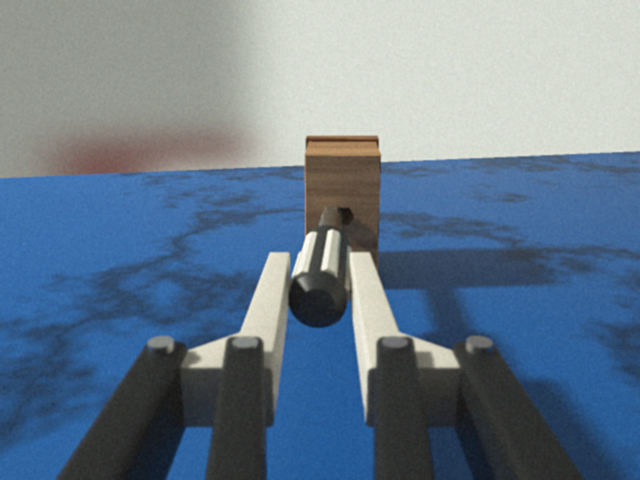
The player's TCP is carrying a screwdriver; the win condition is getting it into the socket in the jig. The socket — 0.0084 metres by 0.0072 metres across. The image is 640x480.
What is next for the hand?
Shift the screwdriver 0.0045 m right and 0.0010 m down in the image. Then guide it straight in.
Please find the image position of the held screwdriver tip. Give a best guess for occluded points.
x=332, y=213
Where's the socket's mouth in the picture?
x=343, y=216
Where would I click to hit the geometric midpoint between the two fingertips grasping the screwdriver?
x=319, y=272
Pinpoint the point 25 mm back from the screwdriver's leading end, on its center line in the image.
x=329, y=231
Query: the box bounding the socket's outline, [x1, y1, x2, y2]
[333, 207, 353, 225]
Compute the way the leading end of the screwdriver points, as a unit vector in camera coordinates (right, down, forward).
[0.06, -0.29, 0.95]
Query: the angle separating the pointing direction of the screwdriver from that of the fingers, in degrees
4
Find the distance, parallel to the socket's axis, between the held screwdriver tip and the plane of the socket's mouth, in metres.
0.0003 m
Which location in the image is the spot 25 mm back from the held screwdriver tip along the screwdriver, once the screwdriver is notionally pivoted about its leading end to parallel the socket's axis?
x=331, y=232
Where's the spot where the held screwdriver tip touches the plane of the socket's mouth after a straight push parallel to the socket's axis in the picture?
x=332, y=213
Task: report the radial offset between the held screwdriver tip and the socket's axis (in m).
0.0046
